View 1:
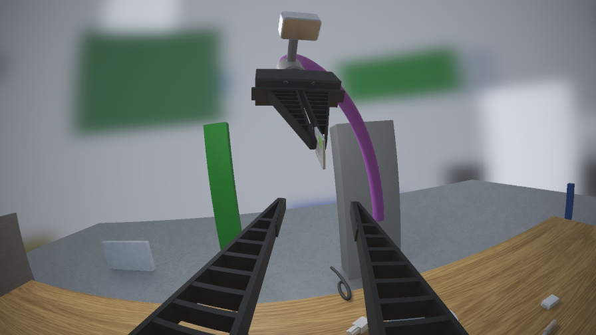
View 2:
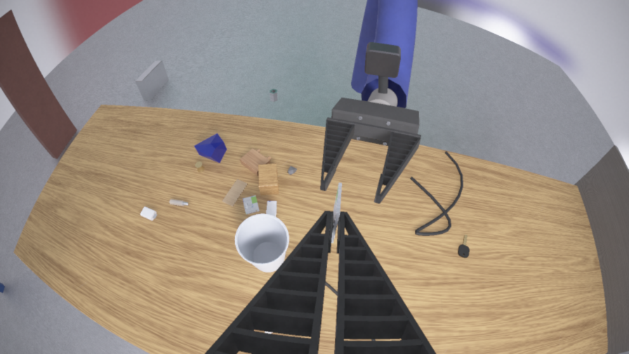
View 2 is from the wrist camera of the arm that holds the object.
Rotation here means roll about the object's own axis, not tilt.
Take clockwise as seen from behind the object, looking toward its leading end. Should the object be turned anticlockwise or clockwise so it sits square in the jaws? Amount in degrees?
6.9° anticlockwise
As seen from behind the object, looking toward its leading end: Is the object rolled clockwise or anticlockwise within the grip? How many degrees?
6.9° clockwise
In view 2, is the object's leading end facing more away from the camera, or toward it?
Away
